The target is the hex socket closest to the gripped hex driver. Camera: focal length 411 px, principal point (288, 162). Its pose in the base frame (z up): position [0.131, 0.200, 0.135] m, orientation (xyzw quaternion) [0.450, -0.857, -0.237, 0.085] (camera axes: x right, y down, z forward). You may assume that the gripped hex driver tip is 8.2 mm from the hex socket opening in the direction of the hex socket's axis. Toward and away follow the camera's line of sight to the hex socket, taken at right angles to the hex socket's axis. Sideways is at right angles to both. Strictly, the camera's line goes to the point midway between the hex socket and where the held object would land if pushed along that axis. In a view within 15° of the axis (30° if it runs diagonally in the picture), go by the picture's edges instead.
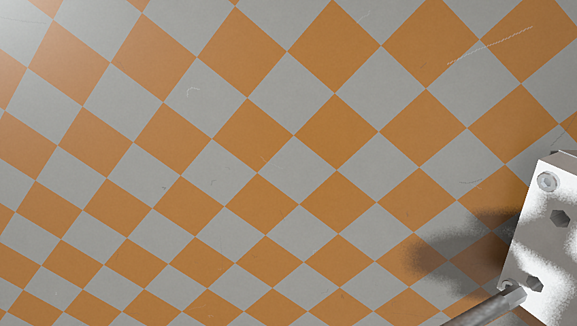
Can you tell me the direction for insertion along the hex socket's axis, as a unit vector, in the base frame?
[-0.49, -0.69, -0.54]
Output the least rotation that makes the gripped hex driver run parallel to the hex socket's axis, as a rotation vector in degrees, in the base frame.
[0, 0, 0]
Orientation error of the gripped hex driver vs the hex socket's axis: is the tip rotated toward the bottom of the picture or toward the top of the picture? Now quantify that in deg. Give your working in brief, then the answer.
Tip at (519, 292)
20 mm back along its center line: (481, 314)
If it were straight, that would be at (481, 314)
The difference has a component of 0.0 px toward the bottom of the picture
At about 3.46 px/mm, that's 0.0 / 3.46 = 0.0 mm
Its back end leans asin(0.0 / 20) = 0° that way
Final answer: 0°
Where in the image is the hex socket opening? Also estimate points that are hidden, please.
(534, 283)
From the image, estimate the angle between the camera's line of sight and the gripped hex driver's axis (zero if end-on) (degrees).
45°
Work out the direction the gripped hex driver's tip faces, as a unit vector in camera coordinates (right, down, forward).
[0.88, -0.24, 0.42]
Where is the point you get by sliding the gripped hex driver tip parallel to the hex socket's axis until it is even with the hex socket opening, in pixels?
(534, 283)
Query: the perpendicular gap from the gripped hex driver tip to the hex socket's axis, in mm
0.1 mm
